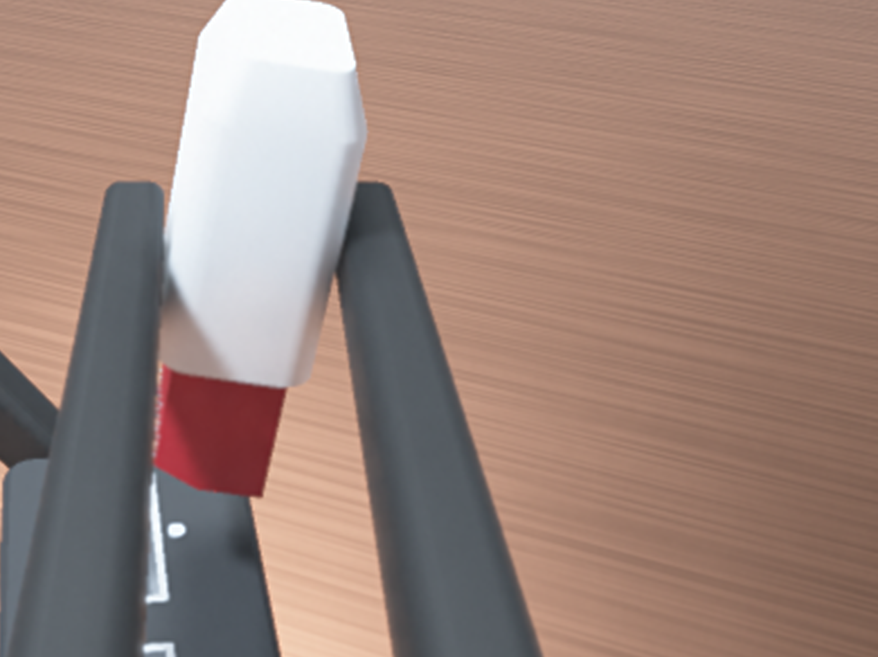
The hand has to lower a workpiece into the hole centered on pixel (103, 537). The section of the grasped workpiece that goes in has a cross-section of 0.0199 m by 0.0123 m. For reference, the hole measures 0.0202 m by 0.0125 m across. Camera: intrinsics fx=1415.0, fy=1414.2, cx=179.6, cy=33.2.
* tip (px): (207, 434)
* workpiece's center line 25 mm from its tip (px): (244, 254)
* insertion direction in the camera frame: [0.01, 0.92, 0.39]
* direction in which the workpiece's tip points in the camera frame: [-0.16, 0.91, 0.39]
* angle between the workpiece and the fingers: 91°
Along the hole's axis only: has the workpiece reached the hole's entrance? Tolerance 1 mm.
no
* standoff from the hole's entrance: 1.64 cm
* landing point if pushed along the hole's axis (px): (207, 543)
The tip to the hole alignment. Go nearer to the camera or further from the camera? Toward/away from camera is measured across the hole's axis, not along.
further
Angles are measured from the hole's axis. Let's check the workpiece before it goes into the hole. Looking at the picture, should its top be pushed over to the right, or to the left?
Left
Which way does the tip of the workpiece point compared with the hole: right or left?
Left
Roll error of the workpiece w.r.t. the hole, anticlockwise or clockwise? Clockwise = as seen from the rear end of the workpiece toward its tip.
clockwise
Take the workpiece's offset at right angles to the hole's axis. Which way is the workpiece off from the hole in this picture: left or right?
right
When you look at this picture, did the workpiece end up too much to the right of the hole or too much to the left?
right
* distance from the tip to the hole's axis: 1.28 cm
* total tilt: 9°
